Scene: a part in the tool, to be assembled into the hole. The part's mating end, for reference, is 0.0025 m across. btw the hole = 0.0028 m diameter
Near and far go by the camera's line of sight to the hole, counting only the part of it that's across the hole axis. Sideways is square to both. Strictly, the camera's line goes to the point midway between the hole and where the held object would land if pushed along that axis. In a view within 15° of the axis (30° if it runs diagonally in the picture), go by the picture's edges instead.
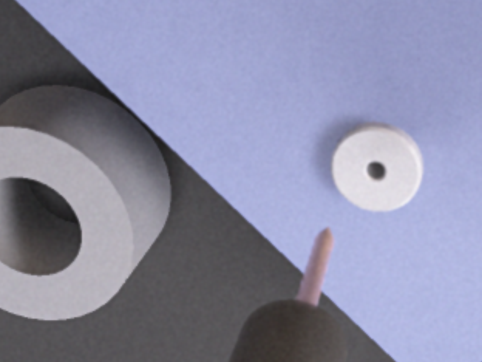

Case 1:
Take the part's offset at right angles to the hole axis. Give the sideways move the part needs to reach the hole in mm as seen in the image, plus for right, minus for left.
+2.8 mm

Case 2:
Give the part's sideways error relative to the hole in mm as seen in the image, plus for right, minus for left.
-2.8 mm

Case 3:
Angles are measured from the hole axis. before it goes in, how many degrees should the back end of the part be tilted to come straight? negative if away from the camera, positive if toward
-3°

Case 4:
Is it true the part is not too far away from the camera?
No

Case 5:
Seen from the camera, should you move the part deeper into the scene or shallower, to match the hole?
Shallower

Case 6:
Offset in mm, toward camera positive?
-1.6 mm

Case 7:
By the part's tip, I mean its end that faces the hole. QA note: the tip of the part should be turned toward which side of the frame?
Right

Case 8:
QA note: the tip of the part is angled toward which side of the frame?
Left

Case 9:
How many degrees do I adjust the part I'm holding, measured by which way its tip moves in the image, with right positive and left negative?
3°
